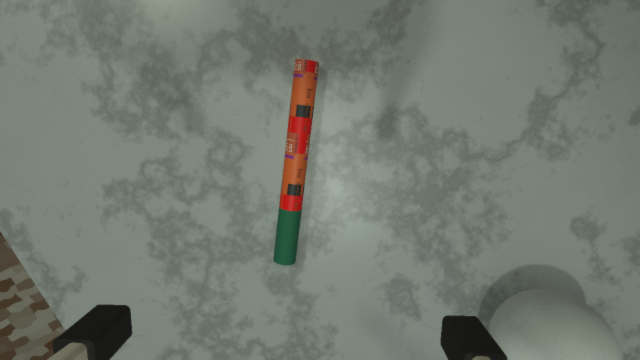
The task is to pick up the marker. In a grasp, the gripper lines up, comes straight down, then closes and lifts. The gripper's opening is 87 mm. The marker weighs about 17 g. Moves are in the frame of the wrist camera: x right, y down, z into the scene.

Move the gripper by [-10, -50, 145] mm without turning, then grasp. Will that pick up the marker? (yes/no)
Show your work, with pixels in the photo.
Open fingertips: [229, 165] and [354, 168]
Their height above the table: 7 mm
Way in: clear.
The fingers overlap it by 9 mm from their tips.
Width at the pads: 16 mm
Once gripped, the pads press on it about 5° from head-on.
Weight: about 17 g
Center of mass: [295, 166], 1 mm horizontally from the middle of where it's gripped
The pads can hold that.
Answer: yes

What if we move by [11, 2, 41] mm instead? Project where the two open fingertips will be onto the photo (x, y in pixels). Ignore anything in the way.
[214, 283] and [432, 290]

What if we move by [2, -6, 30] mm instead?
[182, 270] and [419, 278]

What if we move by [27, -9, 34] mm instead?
[251, 259] and [480, 266]
